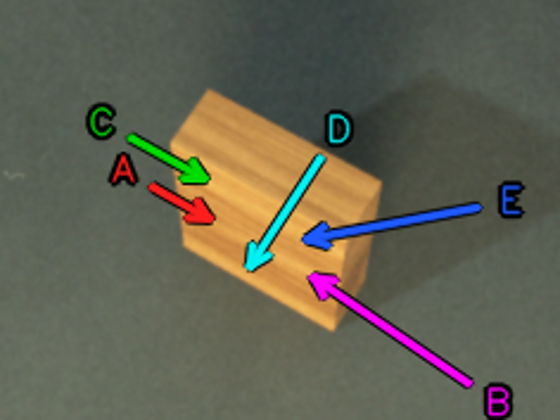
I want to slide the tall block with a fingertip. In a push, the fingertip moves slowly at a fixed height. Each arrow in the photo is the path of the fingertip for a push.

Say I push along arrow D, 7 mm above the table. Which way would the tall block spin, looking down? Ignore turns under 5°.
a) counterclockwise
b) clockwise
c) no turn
a
